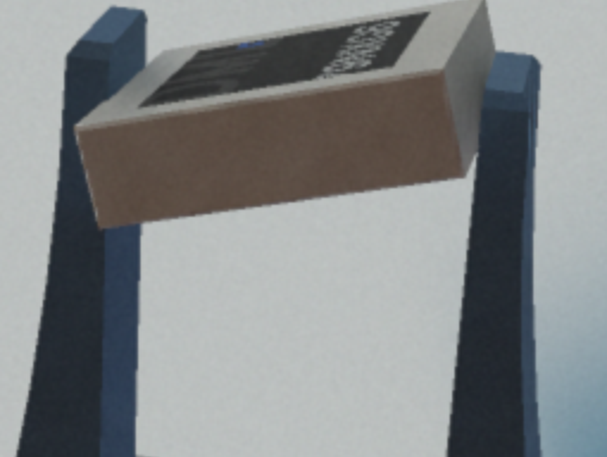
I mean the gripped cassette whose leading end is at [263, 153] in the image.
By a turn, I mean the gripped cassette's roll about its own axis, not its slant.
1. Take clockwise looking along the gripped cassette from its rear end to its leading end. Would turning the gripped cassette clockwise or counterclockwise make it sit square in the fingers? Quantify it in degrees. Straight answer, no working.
Counterclockwise, 17 degrees

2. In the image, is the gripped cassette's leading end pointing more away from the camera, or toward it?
Toward

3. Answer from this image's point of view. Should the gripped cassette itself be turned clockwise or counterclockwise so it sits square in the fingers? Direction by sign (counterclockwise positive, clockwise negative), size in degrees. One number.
-17

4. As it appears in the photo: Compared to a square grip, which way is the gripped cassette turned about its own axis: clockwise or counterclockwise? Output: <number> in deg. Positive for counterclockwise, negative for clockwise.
+17
